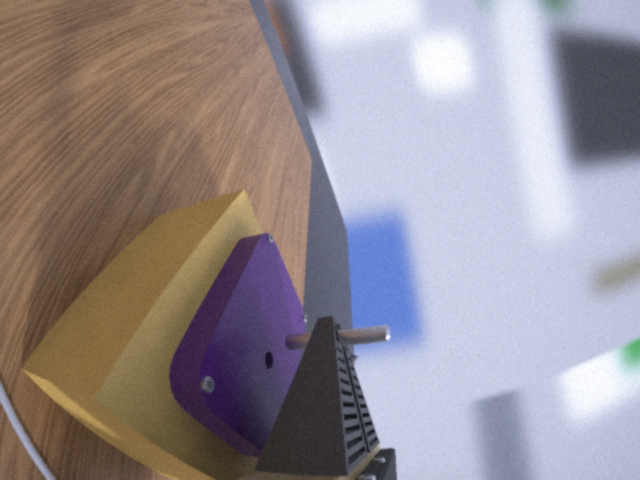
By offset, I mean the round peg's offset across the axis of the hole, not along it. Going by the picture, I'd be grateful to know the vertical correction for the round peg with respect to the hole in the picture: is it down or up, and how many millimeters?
Down, 7.2 mm

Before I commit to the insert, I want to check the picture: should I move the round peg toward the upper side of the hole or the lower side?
Move it toward the lower side in the picture.

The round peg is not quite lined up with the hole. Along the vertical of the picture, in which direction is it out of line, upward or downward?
Upward

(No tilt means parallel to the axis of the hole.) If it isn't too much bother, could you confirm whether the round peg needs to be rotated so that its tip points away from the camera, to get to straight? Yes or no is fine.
No

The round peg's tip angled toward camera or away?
away

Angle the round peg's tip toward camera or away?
toward
